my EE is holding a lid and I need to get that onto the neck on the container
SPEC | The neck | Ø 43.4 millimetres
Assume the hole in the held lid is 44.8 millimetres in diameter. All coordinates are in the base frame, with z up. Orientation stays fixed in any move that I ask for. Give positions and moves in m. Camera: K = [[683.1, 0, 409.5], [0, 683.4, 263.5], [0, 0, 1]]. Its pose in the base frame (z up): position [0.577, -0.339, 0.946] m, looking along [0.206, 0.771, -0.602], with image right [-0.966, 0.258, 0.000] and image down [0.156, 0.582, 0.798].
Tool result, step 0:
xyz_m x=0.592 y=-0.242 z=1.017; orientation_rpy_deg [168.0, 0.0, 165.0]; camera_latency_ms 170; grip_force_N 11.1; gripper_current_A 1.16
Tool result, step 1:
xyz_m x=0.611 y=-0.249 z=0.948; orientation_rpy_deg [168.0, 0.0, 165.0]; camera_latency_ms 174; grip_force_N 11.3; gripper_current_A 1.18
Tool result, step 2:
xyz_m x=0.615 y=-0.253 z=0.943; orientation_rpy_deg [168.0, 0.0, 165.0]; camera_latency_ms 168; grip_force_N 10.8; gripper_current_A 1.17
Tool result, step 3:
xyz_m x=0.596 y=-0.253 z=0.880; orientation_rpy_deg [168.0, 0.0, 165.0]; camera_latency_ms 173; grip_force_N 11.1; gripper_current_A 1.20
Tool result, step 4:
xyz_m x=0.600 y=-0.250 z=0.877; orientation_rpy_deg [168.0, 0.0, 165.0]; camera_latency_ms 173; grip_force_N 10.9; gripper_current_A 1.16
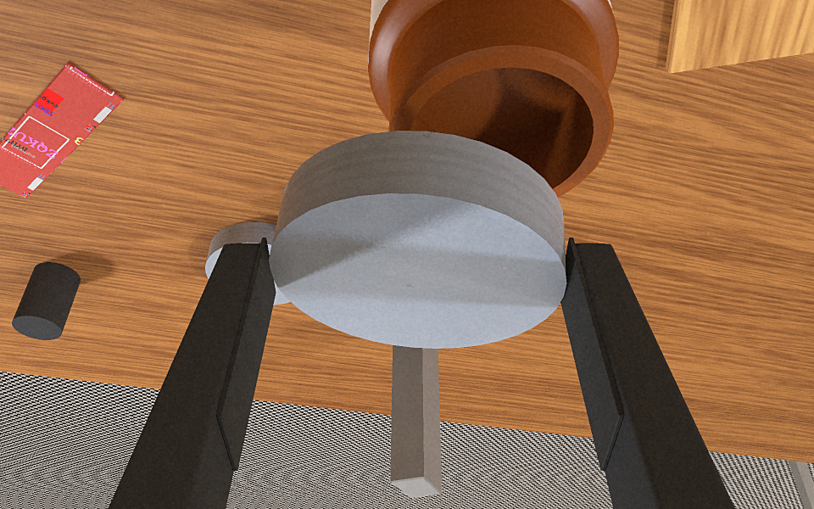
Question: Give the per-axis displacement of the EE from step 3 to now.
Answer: x=0.004 y=0.003 z=-0.003

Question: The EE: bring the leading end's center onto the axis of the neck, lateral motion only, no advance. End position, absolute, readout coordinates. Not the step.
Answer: x=0.585 y=-0.246 z=0.877

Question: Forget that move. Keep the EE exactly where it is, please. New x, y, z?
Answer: x=0.600 y=-0.250 z=0.877

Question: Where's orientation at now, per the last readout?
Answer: [168.0, 0.0, 165.0]
